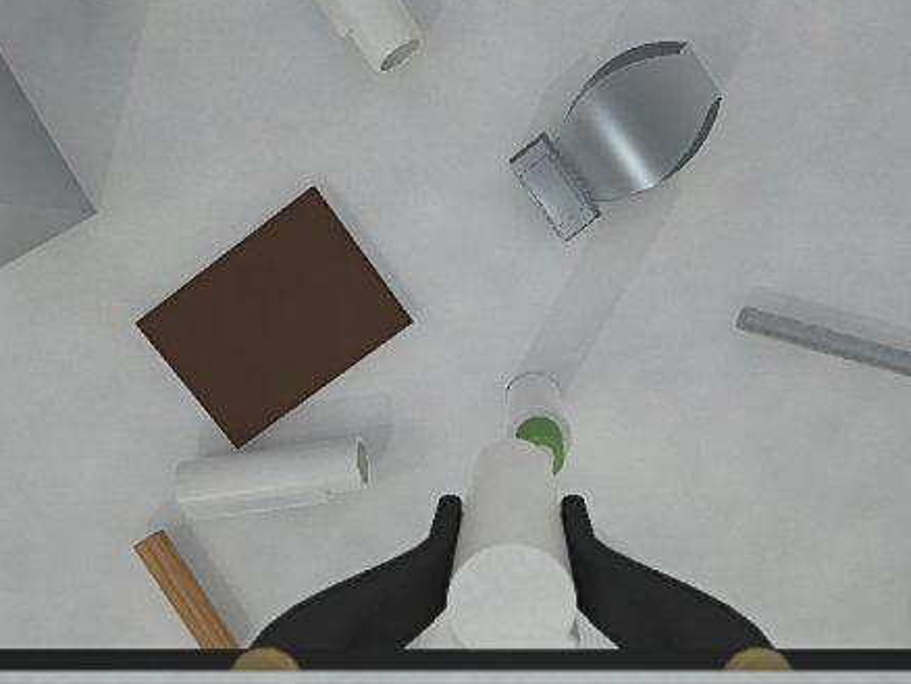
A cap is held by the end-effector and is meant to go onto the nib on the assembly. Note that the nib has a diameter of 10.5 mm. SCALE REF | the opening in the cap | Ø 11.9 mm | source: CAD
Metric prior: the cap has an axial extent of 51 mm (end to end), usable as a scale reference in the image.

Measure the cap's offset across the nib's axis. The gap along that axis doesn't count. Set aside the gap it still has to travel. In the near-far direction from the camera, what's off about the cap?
It's too near the camera.
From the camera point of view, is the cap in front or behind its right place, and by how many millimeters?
In front, 1.7 mm
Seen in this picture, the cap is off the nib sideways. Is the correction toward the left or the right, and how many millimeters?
Toward the right, 5.9 mm
